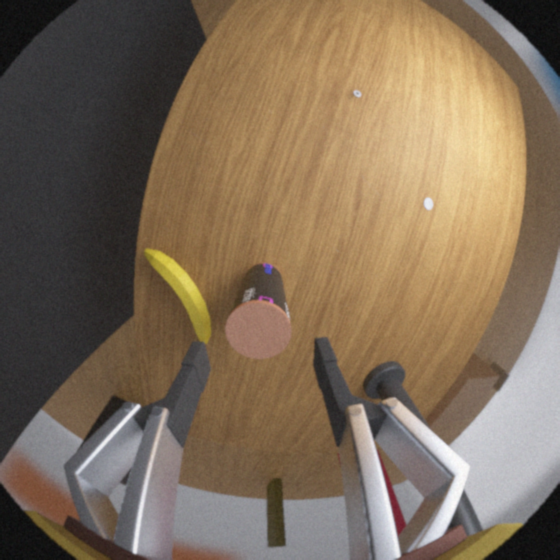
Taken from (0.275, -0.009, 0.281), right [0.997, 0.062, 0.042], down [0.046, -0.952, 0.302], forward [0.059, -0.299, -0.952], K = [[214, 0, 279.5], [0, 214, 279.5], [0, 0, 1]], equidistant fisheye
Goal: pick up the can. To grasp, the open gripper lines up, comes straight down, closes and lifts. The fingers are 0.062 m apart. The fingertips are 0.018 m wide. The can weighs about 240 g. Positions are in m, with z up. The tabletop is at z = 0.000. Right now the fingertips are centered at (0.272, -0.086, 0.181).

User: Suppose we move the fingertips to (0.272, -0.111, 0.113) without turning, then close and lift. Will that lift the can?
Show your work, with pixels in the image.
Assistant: Open fingertips: (228, 332) and (295, 329)
Their height above the table: 0.113 m
Way in: clear.
The fingers overlap it by 0.021 m from their tips.
Width at the pads: 0.052 m
Once gripped, the pads press on it about 5° from head-on.
Weight: about 240 g
Center of mass: (261, 300), 0.012 m horizontally from the middle of where it's gripped
The pads can hold that.
Answer: Yes
